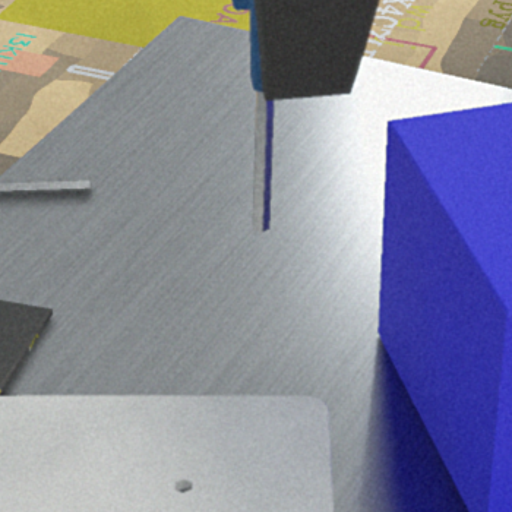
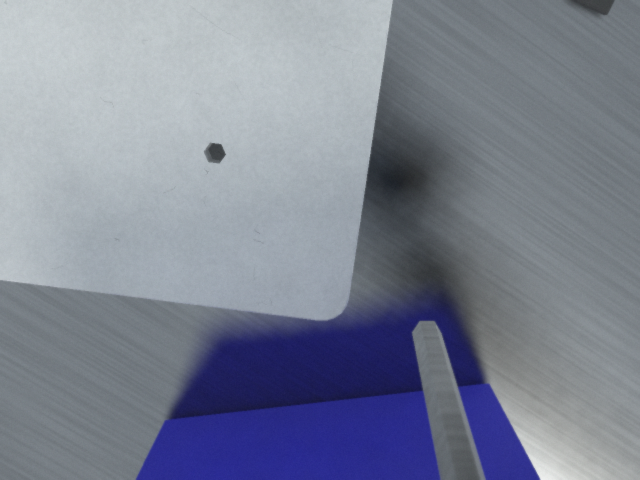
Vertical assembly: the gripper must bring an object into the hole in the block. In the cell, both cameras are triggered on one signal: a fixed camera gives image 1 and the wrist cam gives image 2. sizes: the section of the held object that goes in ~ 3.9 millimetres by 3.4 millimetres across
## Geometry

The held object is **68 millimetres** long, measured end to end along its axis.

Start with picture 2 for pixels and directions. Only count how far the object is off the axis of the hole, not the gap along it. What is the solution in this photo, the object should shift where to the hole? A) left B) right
A
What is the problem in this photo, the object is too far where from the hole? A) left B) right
B
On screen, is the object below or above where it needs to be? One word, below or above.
below
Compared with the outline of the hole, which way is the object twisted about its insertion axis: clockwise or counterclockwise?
It's twisted counterclockwise.
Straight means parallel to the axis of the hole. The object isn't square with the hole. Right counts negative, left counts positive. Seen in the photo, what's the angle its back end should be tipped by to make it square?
-3°
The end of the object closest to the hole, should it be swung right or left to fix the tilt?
It should be swung left.
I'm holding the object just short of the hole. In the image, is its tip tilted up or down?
Up
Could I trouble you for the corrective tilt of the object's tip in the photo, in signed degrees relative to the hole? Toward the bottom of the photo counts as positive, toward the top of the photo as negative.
+2°
